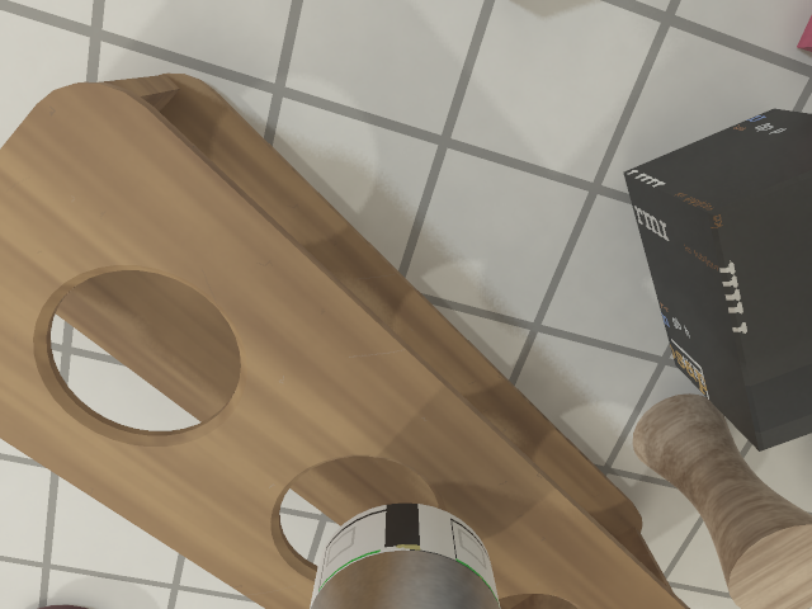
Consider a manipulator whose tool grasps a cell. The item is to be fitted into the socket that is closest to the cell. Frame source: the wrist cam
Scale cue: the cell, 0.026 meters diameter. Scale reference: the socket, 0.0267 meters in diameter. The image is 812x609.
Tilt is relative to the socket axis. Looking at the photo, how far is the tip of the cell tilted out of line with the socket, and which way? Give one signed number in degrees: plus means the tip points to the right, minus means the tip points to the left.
3°

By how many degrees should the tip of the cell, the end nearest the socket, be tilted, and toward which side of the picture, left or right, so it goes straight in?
3° to the left
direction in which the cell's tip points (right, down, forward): [-0.01, -0.27, 0.96]
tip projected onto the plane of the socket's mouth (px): [401, 525]
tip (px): [404, 577]

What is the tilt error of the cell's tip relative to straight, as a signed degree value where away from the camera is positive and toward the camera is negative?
+8°

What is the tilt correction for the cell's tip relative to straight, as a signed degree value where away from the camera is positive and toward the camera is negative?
-8°
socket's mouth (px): [359, 526]

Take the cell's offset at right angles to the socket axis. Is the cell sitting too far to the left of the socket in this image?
No

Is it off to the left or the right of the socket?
right
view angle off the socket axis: 44°
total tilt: 8°
